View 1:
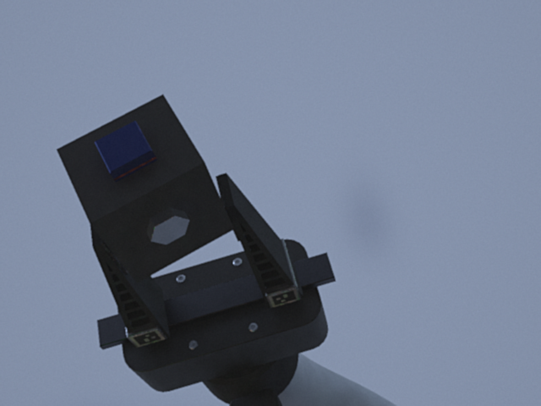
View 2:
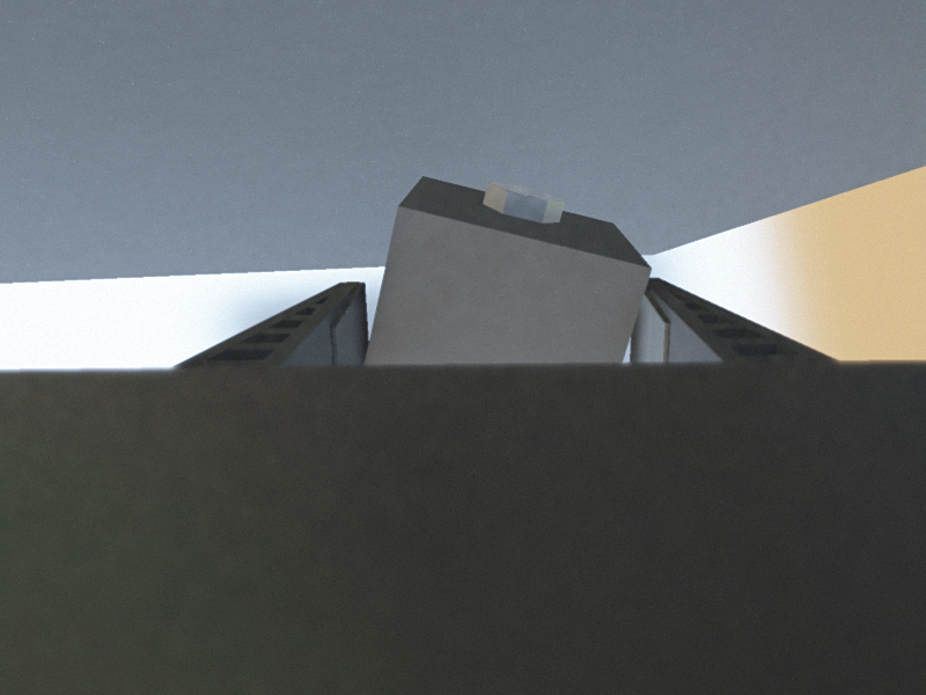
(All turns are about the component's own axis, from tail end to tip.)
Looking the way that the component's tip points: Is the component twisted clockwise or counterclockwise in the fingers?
Clockwise
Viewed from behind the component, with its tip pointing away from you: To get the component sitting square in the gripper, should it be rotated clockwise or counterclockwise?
Counterclockwise
